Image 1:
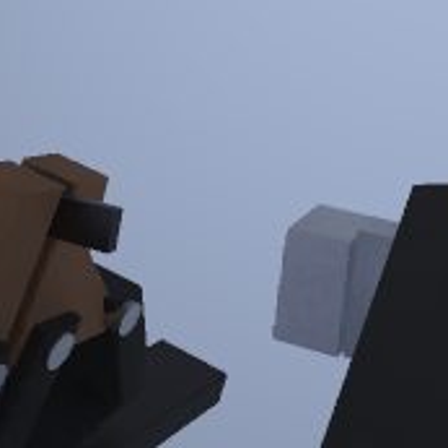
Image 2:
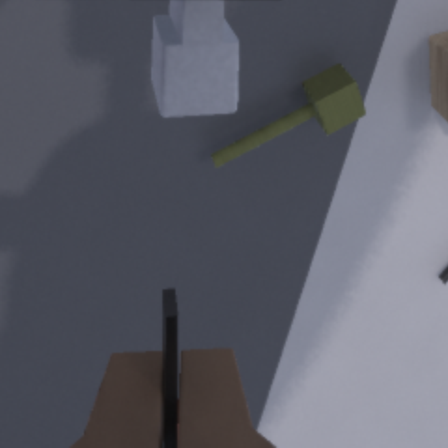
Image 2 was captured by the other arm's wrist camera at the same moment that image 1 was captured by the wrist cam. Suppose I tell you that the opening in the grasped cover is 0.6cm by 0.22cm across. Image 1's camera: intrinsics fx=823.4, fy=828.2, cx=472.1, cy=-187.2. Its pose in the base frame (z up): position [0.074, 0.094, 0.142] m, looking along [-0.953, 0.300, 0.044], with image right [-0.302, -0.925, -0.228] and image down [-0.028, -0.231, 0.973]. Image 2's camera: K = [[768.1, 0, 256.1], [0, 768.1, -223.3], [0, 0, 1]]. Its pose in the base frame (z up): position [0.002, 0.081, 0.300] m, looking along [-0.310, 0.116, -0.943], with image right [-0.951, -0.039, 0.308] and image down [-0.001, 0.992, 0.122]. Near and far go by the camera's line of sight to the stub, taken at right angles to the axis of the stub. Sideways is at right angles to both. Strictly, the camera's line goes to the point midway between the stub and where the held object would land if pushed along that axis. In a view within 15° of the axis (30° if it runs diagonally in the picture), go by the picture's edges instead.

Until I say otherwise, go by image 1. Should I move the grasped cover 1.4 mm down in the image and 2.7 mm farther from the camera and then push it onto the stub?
Not yet. That move goes the wrong way. Swing the grasped cover's tail end 2° closer to the camera, pivoting on its leading end. Twist it 3° clockwise, as seen from its tail end. Shift the grasped cover 1.4 mm down in the image and 2.7 mm closer to the camera. Then slide it straight on.

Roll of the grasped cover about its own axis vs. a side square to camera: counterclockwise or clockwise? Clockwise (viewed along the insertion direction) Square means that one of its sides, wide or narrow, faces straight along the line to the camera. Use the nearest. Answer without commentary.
counterclockwise

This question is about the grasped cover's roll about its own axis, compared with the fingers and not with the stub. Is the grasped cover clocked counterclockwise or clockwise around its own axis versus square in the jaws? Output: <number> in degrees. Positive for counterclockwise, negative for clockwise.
-23
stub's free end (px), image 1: (115, 230)
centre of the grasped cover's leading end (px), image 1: (296, 268)
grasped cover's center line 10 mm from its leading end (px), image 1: (368, 287)
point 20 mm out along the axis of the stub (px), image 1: (244, 267)
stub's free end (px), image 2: (169, 302)
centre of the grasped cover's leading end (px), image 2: (192, 95)
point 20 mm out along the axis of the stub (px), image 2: (169, 142)
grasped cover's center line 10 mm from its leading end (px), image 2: (194, 17)
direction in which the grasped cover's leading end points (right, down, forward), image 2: [-0.03, 1.00, -0.04]
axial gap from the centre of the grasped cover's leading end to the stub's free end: 25.7 mm
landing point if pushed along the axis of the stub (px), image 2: (193, 298)
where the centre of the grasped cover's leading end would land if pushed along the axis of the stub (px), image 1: (130, 222)

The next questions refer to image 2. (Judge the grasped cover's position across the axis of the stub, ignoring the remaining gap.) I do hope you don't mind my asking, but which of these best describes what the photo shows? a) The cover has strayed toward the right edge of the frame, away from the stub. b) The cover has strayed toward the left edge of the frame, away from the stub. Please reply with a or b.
a

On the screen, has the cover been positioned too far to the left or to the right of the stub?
It has been positioned too far to the right.
